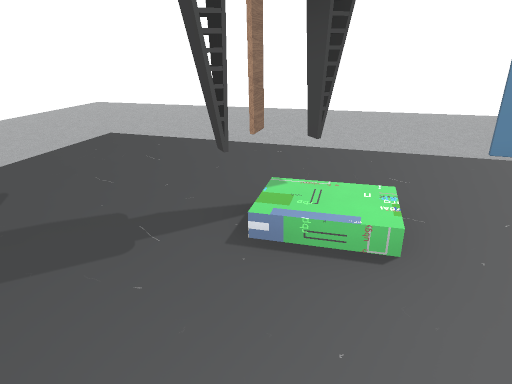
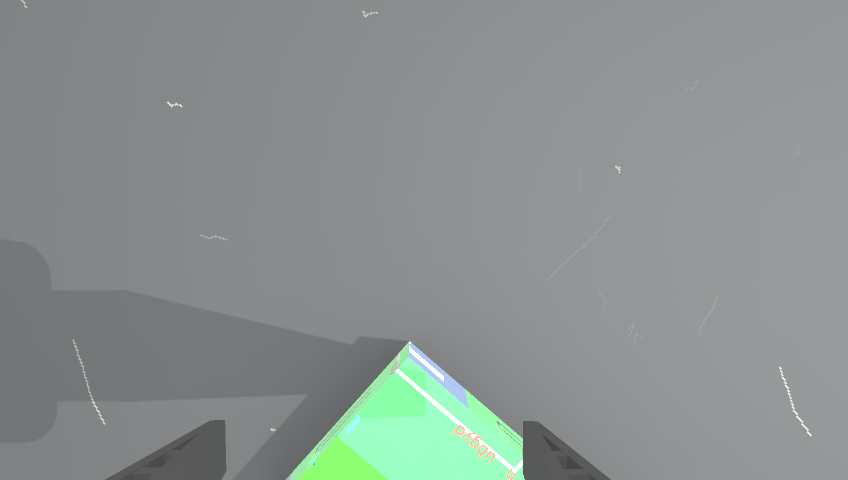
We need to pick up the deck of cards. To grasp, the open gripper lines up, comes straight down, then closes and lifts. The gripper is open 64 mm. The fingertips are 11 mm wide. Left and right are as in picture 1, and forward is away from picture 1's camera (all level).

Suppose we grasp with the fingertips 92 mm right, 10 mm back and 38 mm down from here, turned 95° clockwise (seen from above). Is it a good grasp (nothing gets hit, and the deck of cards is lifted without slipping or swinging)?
No
